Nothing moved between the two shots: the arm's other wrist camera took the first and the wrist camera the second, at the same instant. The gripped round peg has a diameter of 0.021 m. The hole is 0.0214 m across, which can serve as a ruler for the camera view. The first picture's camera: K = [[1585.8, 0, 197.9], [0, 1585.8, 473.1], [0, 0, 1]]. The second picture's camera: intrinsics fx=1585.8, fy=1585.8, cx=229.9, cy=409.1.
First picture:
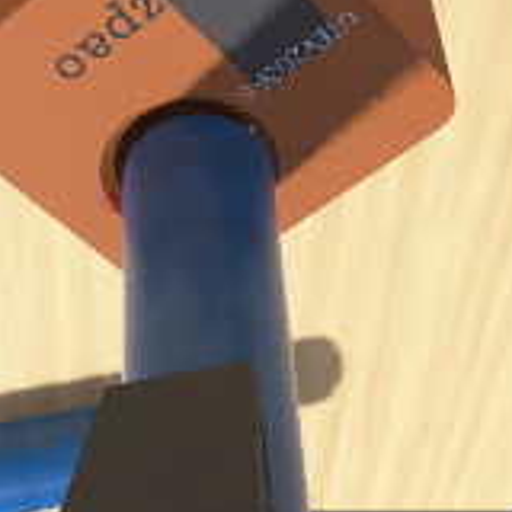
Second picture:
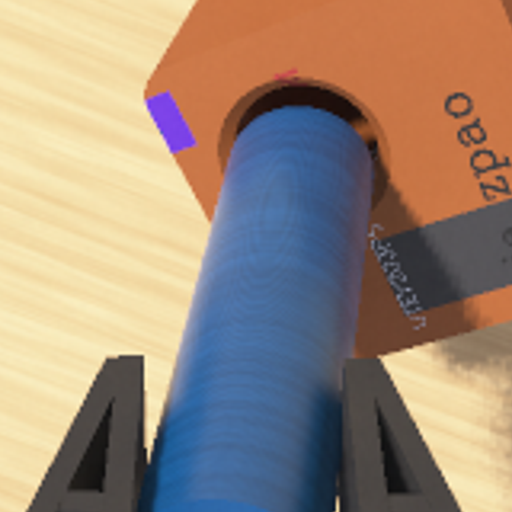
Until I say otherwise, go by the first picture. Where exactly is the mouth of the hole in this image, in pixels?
(189, 171)
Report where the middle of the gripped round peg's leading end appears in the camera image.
(198, 179)
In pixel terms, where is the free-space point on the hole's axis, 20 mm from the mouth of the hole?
(196, 268)
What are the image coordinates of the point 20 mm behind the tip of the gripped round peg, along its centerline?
(202, 266)
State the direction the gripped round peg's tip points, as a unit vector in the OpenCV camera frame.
[-0.03, -0.70, 0.71]
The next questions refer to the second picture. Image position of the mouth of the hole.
(303, 159)
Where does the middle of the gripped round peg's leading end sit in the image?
(300, 172)
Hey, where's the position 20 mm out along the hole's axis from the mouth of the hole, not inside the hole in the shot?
(276, 229)
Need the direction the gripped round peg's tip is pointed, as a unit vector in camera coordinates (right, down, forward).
[0.13, -0.61, 0.78]
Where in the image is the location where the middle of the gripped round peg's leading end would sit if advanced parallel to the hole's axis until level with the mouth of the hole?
(303, 165)
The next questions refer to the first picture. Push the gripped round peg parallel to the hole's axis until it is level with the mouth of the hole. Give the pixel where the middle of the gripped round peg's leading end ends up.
(197, 169)
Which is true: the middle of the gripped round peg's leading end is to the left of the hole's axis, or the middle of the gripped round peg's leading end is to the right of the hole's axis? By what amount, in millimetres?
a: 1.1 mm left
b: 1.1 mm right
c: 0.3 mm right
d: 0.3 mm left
b
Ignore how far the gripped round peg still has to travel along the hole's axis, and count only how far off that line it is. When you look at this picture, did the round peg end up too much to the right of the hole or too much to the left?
right
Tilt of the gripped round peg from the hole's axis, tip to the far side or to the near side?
Far side
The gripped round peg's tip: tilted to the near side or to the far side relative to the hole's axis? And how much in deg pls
5.4° to the far side
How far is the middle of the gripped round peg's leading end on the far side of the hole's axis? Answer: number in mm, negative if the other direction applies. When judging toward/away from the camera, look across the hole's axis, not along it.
-0.2
